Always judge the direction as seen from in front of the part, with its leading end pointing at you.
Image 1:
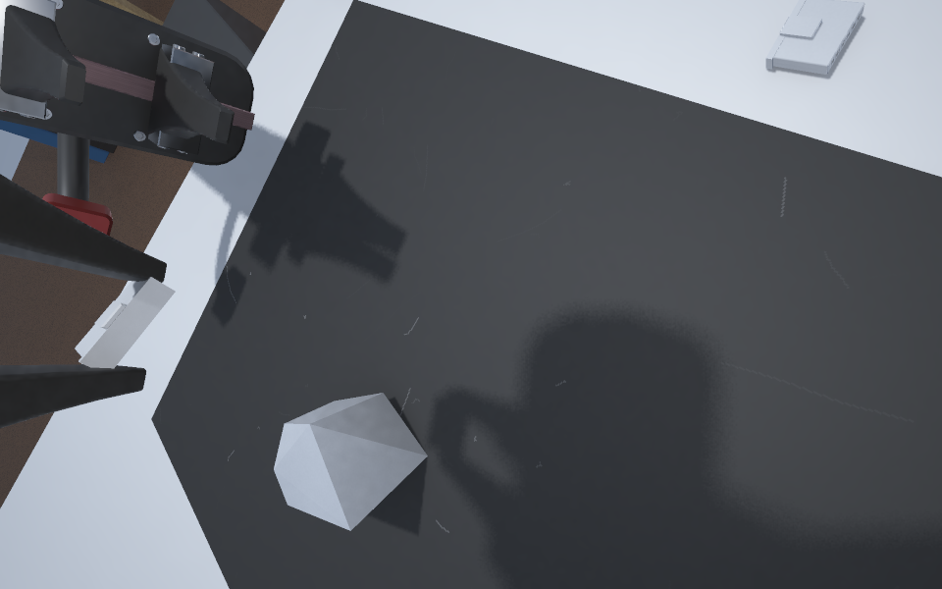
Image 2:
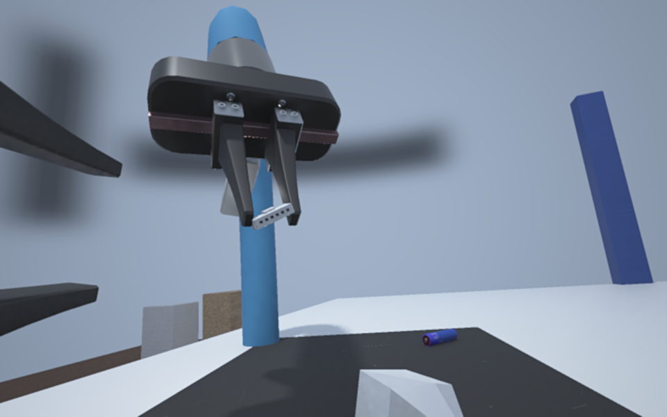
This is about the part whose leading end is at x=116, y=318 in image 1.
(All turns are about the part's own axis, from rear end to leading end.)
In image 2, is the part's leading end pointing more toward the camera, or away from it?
Toward

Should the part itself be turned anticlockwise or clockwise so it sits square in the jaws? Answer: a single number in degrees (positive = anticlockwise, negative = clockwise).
-24.6
